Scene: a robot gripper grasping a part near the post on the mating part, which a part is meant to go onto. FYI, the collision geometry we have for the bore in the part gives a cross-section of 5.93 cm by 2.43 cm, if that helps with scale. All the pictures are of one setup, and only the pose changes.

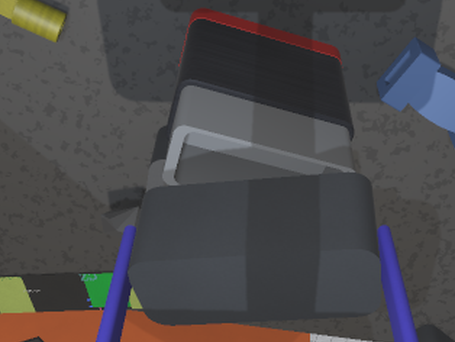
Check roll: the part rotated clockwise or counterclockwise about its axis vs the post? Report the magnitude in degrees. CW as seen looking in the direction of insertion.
counterclockwise, 25 deg

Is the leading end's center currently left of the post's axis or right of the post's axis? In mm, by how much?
0 mm

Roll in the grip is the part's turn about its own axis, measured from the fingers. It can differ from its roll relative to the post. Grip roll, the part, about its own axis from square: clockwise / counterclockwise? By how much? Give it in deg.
counterclockwise, 8 deg
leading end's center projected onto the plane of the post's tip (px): (259, 175)

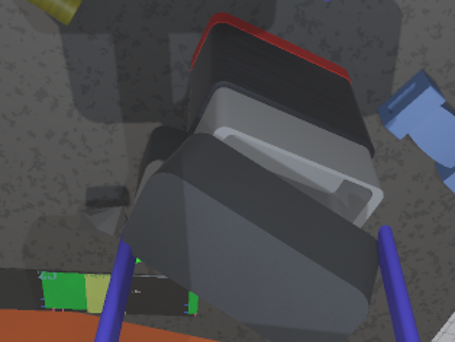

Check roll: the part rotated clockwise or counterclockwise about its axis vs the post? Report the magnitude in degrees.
clockwise, 1 deg

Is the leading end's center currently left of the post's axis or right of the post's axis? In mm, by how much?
left, 7 mm

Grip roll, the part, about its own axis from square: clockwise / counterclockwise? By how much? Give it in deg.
clockwise, 28 deg
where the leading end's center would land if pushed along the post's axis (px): (265, 191)

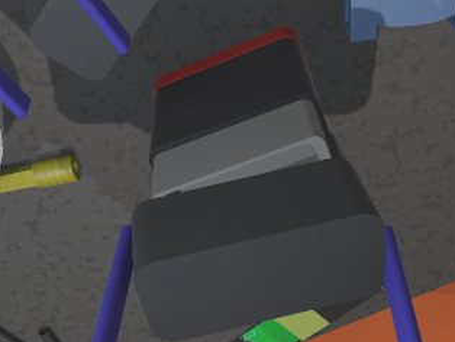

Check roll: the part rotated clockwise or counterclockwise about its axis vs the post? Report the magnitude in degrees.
clockwise, 12 deg

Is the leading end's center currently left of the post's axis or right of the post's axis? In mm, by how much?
0 mm

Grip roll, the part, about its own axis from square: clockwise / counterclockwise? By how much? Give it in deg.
counterclockwise, 9 deg
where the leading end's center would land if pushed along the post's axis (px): (244, 181)

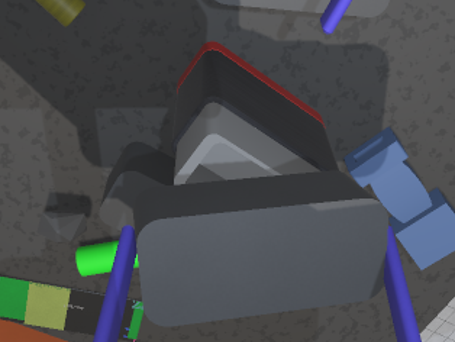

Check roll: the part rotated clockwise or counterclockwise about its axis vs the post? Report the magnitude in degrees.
counterclockwise, 37 deg

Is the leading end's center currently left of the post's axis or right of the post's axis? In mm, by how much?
left, 6 mm

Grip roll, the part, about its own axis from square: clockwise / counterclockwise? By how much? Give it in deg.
counterclockwise, 2 deg
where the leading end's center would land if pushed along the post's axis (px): (244, 191)

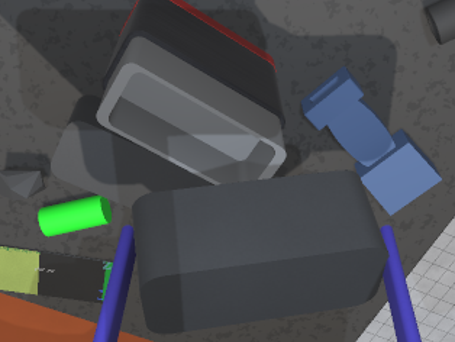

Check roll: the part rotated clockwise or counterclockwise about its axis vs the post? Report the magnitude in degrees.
counterclockwise, 33 deg

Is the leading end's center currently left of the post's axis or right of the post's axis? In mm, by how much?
right, 16 mm

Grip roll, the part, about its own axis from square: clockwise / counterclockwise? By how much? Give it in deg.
clockwise, 2 deg
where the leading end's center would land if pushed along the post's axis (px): (244, 165)

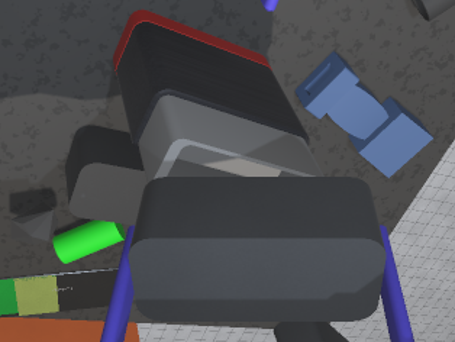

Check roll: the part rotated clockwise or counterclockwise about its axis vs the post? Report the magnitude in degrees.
counterclockwise, 28 deg

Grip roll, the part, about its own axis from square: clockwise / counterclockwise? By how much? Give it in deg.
0 deg
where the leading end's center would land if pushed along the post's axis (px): (237, 168)

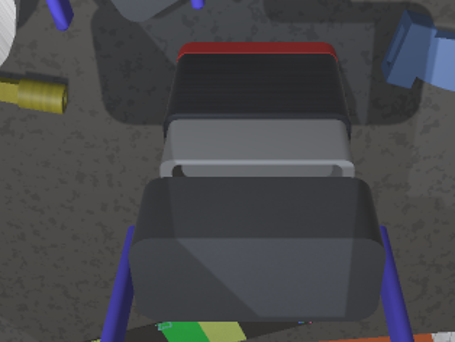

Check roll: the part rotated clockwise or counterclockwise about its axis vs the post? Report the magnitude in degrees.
0 deg

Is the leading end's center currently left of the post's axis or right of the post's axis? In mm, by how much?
0 mm

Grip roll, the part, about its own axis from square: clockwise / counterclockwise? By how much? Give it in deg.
0 deg
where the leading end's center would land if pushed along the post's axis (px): (257, 192)

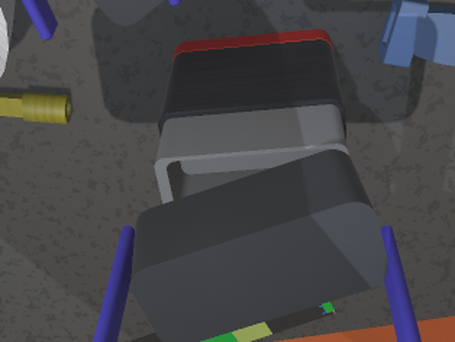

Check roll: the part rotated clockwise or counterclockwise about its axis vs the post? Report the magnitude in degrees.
counterclockwise, 12 deg

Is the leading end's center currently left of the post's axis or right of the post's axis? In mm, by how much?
0 mm

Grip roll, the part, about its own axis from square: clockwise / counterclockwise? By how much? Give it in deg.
counterclockwise, 18 deg
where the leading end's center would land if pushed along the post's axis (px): (252, 189)
